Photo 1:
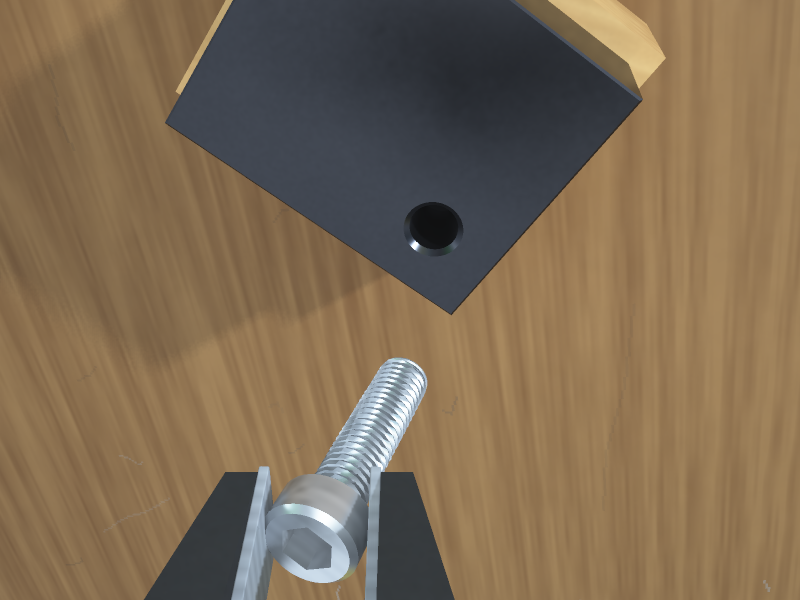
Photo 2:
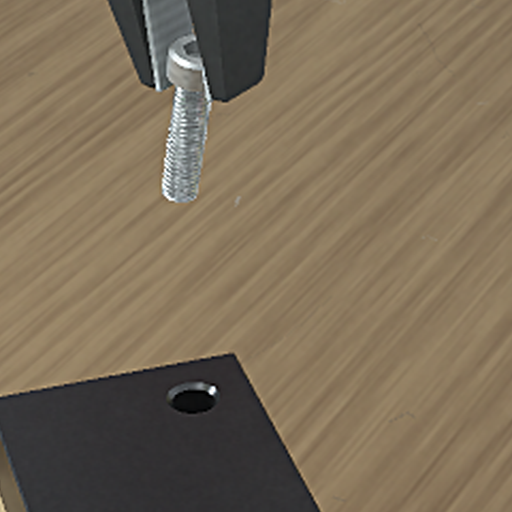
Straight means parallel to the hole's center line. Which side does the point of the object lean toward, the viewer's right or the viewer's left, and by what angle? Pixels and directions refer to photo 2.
The viewer's left, 8°
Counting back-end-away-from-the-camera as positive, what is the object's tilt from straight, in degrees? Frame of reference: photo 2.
-7 degrees
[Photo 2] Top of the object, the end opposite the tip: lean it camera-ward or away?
Away
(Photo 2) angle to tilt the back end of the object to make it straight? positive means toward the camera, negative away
-7°
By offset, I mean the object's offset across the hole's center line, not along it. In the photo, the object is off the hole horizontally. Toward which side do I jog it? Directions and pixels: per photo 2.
The right side
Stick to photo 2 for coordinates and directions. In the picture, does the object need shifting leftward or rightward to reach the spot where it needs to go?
It needs shifting rightward.
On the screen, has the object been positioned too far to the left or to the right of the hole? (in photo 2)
It has been positioned too far to the left.
